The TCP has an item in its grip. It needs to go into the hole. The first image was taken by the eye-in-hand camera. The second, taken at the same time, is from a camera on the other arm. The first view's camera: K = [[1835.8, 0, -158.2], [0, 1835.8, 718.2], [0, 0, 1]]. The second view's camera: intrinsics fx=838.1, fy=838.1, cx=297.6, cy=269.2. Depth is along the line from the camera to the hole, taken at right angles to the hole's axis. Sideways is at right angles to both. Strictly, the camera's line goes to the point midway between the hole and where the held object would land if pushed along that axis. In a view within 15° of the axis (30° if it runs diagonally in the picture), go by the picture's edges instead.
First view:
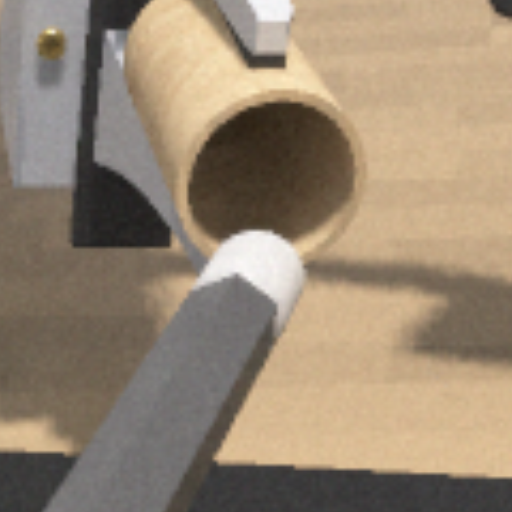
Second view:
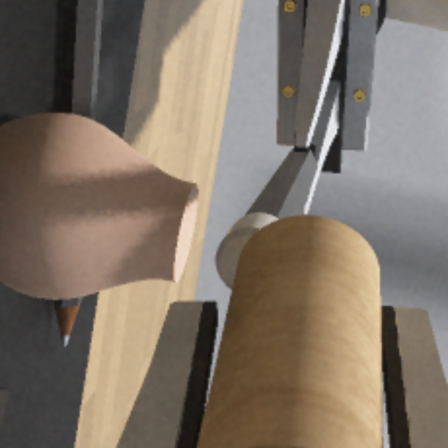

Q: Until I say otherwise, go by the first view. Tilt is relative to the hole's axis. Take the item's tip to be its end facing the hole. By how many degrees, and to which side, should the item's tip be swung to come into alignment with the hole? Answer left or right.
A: 18 degrees, left

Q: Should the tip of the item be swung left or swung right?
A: It should be swung left.

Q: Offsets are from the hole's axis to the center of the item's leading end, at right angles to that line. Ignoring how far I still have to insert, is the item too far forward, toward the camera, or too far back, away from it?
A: It's too far back.

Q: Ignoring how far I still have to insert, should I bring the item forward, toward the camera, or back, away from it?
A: I should bring it forward.

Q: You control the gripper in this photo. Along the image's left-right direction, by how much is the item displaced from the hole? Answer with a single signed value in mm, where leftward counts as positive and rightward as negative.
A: +5.6 mm

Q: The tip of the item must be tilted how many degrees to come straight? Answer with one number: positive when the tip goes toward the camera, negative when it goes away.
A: +12°
